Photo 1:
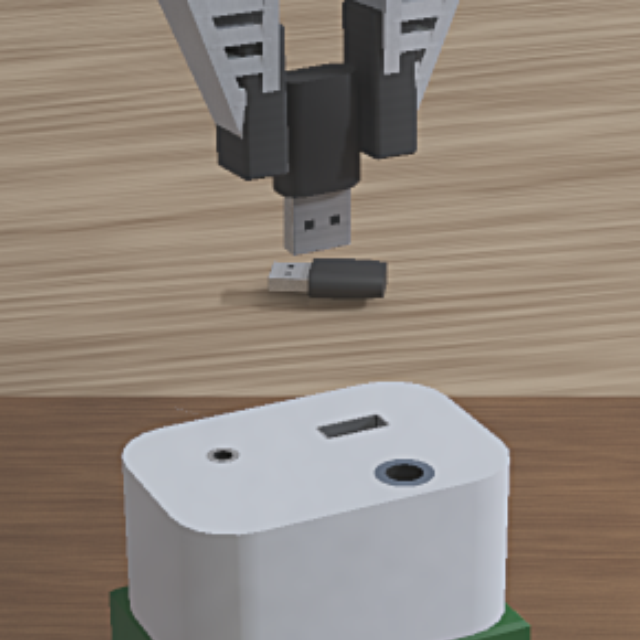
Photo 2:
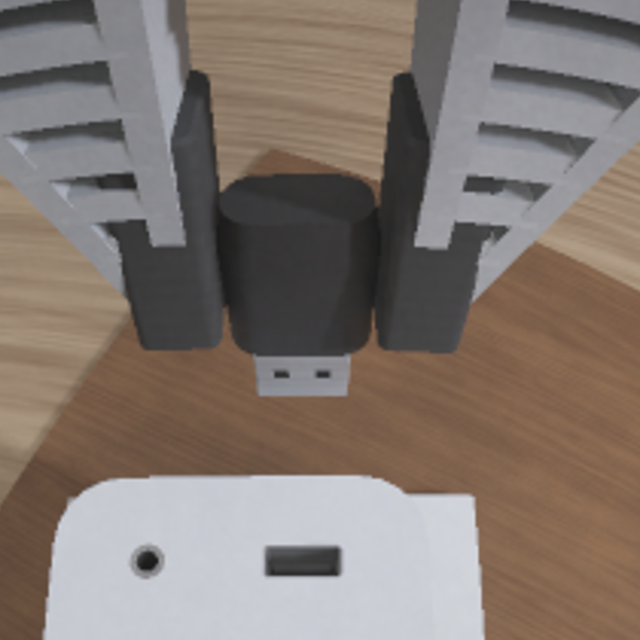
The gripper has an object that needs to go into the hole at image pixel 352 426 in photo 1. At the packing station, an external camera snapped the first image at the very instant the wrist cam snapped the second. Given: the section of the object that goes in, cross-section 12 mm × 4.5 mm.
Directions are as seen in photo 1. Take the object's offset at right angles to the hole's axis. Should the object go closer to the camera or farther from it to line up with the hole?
Closer
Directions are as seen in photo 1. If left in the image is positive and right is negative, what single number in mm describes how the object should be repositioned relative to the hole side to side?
-7 mm
